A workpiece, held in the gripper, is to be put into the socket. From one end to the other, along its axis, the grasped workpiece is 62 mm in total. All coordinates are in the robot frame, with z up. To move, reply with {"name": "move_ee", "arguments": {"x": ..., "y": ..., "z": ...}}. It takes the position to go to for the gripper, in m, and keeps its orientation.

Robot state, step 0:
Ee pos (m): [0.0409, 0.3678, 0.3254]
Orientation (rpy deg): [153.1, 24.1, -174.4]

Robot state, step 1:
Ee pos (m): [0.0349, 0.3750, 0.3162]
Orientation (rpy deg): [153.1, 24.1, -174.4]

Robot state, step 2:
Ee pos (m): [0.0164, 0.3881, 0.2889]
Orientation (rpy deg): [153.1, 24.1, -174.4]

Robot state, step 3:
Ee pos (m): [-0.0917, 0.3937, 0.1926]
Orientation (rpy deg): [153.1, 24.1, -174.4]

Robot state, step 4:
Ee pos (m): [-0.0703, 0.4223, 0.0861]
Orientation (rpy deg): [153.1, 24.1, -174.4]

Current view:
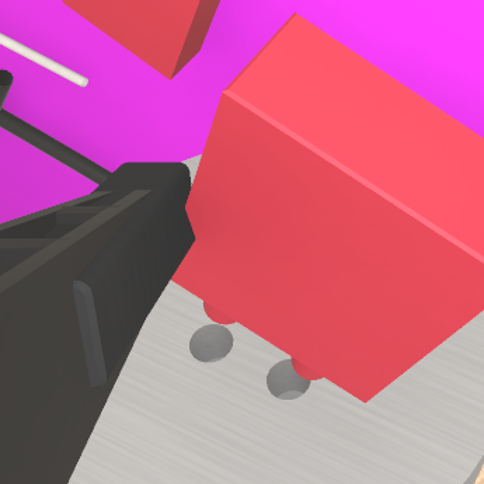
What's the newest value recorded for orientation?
[153.1, 24.1, -174.4]
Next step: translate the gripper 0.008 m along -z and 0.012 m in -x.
{"name": "move_ee", "arguments": {"x": -0.0823, "y": 0.4223, "z": 0.0781}}
